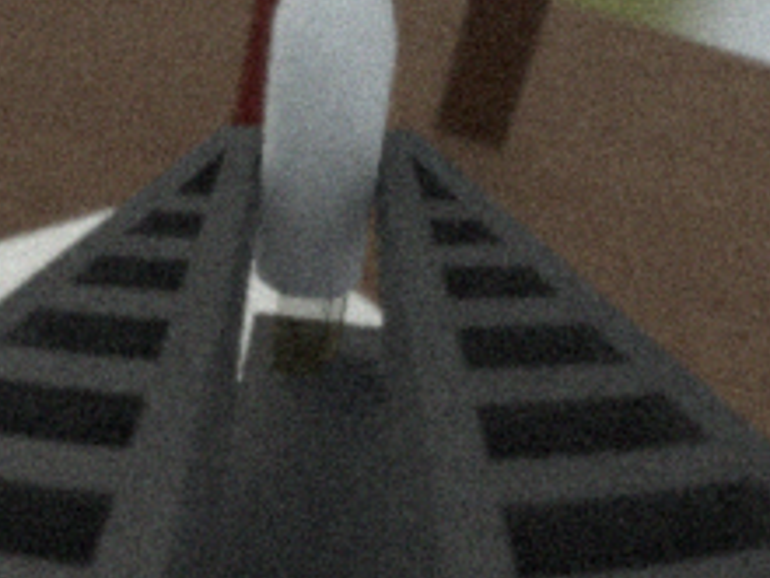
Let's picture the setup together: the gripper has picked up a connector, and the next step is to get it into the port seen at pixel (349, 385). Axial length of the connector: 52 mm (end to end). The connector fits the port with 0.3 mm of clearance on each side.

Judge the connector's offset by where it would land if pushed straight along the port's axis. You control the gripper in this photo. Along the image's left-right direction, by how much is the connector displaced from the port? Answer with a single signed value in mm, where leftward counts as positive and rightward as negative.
+7.6 mm
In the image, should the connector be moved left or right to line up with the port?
Right
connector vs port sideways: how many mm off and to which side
7.6 mm, left
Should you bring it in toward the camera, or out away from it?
In toward the camera
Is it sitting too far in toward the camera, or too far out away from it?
Too far out away from it
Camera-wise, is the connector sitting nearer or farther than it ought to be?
farther
